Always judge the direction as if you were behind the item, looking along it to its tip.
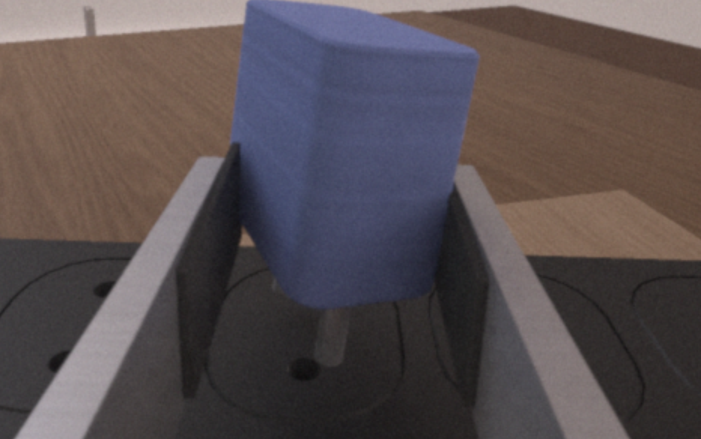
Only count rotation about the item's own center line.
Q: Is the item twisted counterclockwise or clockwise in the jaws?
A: counterclockwise

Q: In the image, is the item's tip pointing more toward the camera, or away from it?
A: away
